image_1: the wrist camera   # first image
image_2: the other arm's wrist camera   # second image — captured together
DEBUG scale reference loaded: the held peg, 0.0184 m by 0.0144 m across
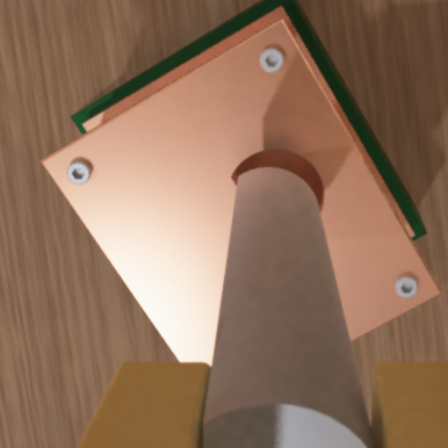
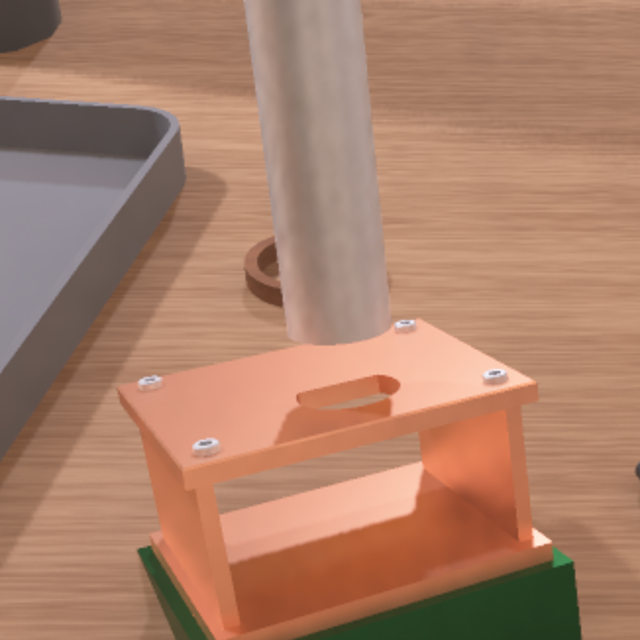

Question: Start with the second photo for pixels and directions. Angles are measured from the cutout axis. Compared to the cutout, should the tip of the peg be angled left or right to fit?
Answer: Right.
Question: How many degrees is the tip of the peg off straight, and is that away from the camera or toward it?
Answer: 2°, away from the camera
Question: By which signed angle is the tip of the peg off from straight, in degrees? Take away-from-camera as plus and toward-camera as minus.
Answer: +2°
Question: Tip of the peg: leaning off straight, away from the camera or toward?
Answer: Away
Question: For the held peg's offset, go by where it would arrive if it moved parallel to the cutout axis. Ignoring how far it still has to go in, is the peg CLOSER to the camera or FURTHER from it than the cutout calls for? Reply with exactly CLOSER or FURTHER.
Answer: FURTHER
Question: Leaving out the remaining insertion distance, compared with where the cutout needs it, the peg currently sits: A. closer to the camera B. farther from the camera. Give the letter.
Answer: B
